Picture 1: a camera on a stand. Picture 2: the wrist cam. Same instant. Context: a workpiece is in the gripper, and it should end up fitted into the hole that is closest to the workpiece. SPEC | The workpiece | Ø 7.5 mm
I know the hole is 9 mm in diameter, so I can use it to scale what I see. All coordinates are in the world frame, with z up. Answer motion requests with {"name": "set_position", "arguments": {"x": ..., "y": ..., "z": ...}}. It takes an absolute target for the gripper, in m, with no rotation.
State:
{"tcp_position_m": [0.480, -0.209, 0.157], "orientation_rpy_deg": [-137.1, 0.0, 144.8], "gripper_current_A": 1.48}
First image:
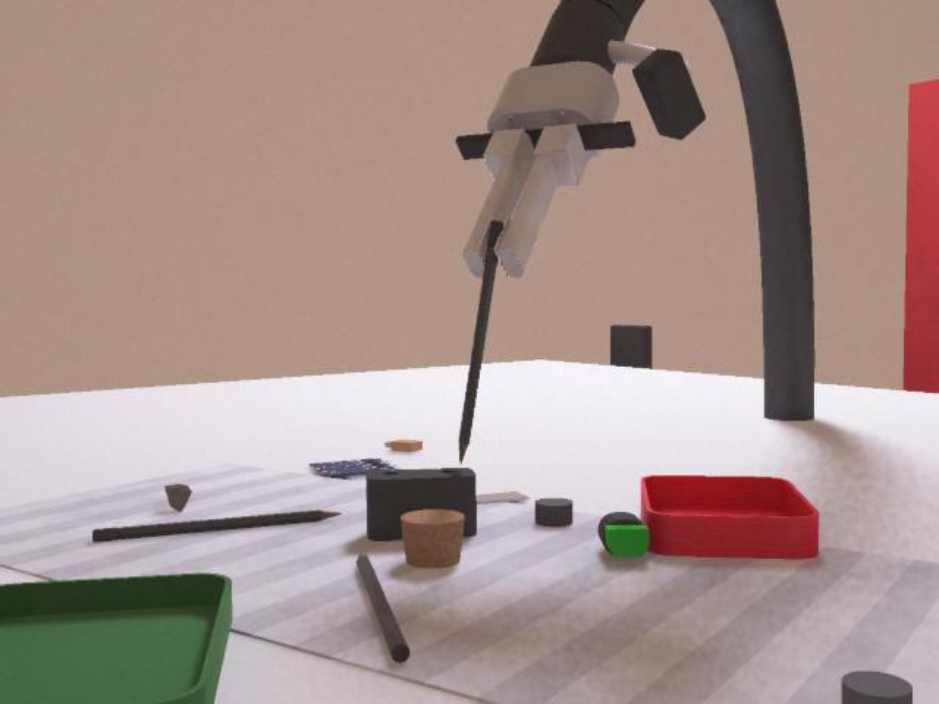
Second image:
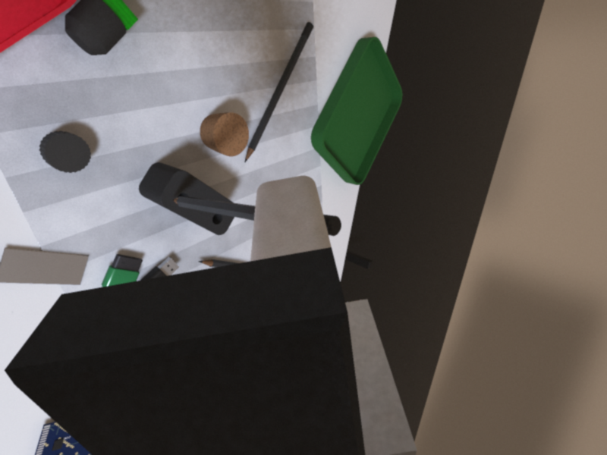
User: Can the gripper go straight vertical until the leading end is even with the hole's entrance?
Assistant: {"name": "set_position", "arguments": {"x": 0.480, "y": -0.209, "z": 0.154}}

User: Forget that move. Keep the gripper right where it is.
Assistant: {"name": "set_position", "arguments": {"x": 0.480, "y": -0.209, "z": 0.157}}
